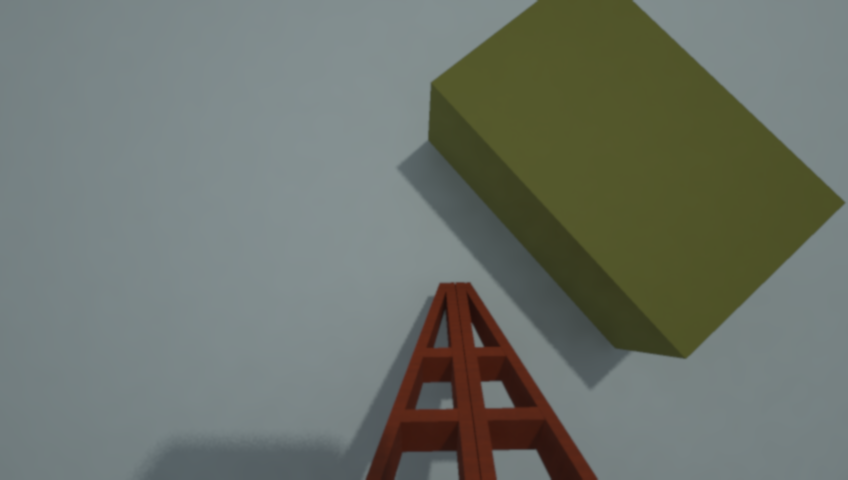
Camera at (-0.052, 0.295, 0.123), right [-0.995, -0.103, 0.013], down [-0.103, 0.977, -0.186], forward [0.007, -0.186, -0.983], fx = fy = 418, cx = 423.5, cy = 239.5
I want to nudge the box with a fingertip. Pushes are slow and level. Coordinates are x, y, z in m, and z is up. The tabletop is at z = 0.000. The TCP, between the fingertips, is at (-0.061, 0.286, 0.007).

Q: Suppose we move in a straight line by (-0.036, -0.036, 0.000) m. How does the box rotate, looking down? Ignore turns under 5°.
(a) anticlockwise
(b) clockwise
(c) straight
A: c

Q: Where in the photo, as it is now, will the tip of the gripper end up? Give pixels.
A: (588, 180)

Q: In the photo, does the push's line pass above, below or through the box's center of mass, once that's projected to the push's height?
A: Through it

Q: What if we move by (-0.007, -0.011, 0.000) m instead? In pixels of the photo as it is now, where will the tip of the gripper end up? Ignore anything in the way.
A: (484, 255)
